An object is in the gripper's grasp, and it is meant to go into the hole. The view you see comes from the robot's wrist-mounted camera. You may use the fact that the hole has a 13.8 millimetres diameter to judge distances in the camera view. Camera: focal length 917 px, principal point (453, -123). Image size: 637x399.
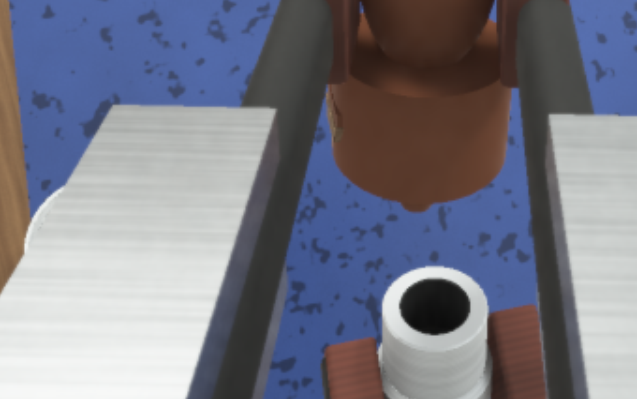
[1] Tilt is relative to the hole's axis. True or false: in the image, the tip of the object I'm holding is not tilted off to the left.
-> False
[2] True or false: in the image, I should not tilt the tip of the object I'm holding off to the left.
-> True
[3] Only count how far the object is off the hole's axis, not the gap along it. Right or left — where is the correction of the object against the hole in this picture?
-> Right
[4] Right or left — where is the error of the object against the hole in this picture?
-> Left
